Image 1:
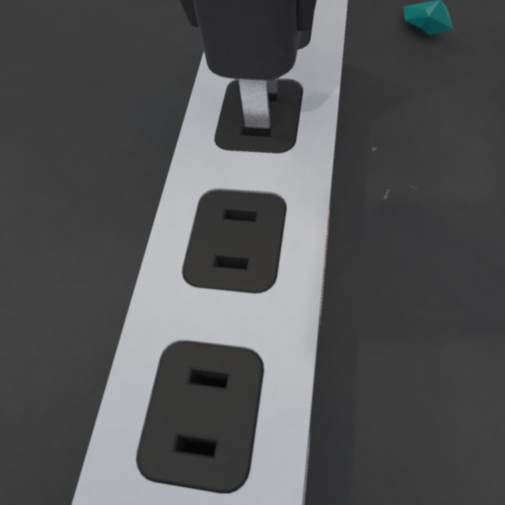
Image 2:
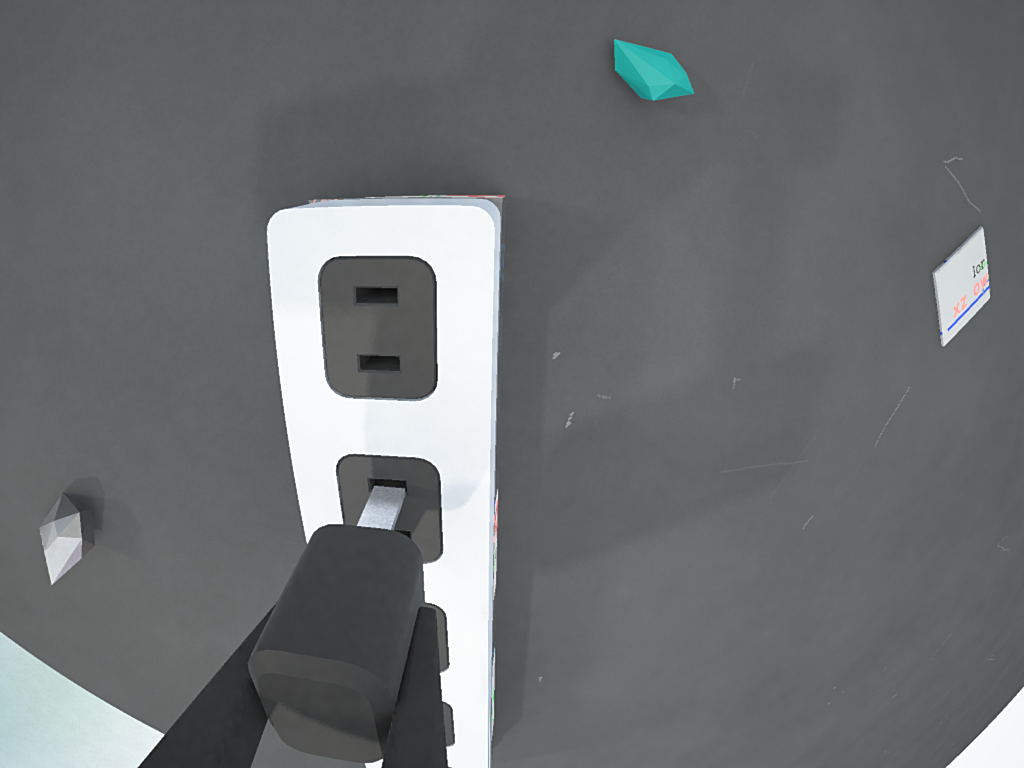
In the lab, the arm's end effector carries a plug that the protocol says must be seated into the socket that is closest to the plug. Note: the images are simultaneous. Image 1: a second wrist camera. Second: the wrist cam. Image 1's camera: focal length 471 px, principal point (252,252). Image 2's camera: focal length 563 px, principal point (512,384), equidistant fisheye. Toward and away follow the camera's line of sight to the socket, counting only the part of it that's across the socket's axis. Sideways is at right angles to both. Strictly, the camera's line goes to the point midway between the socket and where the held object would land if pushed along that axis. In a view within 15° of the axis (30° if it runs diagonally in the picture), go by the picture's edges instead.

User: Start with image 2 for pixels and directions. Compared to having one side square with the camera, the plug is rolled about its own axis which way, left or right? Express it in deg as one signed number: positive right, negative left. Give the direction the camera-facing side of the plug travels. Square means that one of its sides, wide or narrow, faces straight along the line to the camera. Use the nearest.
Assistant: -19

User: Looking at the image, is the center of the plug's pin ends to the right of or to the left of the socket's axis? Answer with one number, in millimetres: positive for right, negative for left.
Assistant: 0.5
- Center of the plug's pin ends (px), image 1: (261,108)
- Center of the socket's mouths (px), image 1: (259,113)
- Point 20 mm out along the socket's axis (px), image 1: (253,50)
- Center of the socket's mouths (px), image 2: (390,512)
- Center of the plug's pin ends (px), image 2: (391,515)
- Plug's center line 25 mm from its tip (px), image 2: (362,597)
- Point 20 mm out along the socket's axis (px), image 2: (367,574)
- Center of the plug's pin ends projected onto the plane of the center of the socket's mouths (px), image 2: (393,511)
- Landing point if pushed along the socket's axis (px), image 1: (262,112)
